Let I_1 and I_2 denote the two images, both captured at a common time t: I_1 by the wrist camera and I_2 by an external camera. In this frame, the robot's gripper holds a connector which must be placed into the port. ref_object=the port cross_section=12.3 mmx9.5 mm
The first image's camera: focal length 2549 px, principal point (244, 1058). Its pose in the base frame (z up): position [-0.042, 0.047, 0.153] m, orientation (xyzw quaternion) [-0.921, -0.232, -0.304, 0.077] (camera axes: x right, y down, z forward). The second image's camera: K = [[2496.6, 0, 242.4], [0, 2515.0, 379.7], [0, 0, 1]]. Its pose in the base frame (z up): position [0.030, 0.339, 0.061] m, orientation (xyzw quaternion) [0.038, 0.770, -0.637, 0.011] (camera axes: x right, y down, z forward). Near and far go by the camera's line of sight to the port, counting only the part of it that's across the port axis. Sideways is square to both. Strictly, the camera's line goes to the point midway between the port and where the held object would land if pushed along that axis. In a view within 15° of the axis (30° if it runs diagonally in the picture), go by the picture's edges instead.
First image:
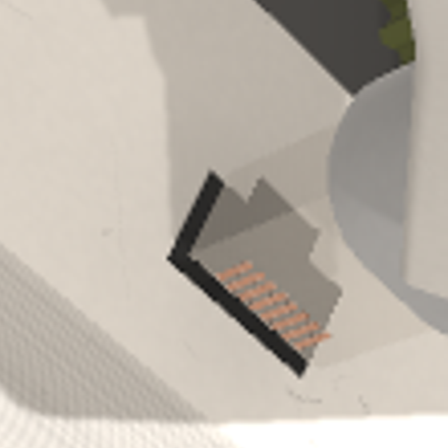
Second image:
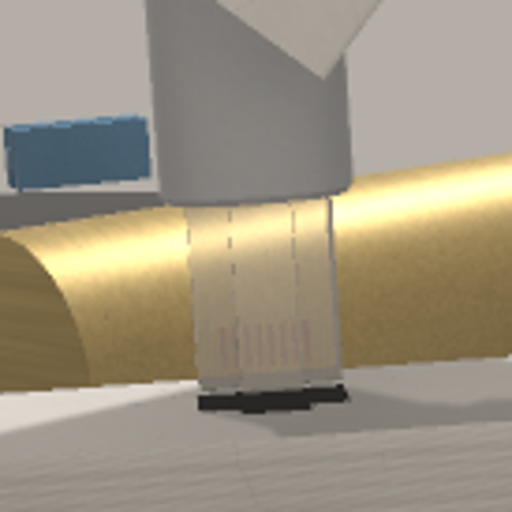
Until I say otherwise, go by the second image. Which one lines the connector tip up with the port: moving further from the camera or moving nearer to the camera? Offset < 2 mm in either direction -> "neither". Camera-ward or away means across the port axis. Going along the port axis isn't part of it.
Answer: neither
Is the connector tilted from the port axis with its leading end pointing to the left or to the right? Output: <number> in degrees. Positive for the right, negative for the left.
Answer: 0
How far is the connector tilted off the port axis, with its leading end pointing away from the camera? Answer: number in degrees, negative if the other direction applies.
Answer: 0
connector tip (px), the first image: (271, 273)
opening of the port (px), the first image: (256, 275)
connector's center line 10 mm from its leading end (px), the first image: (371, 233)
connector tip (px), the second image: (269, 379)
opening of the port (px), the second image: (272, 398)
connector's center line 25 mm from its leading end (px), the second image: (247, 70)
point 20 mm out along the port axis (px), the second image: (256, 153)
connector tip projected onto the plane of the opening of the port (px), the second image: (270, 397)
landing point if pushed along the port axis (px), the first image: (257, 279)
